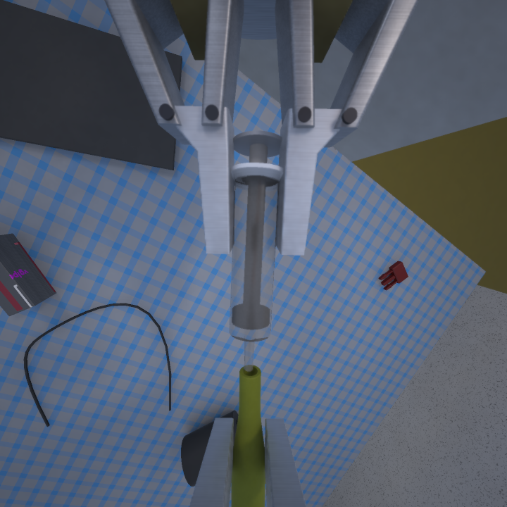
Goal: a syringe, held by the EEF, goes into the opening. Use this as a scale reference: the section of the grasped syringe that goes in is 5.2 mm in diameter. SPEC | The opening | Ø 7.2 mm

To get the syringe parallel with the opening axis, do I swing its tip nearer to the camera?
no
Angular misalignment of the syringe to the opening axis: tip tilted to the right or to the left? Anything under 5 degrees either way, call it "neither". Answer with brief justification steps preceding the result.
Tip at (248, 368)
50 mm back along its center line: (253, 266)
If it were straight, that would be at (250, 267)
The difference has a component of 3.1 px to the right
At about 2.15 px/mm, that's 3.1 / 2.15 = 1.4 mm
Its rear end leans asin(1.4 / 50) = 2° that way, so its tip points to the left
=> neither
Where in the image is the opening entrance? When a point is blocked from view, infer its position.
(250, 371)
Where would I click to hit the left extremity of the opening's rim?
(242, 370)
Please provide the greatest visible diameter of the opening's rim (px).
15
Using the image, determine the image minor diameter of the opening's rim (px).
10
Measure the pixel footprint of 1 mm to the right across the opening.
2.0
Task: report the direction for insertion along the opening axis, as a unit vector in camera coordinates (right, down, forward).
[-0.02, 0.99, 0.11]
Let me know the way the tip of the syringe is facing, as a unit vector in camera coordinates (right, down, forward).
[-0.05, 1.00, 0.08]
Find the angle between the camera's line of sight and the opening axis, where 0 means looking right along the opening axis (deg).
55
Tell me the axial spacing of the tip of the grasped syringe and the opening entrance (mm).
1.7
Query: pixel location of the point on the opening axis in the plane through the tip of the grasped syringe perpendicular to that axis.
(250, 367)
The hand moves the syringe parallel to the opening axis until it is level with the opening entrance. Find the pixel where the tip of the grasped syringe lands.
(248, 372)
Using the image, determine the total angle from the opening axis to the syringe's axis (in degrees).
2
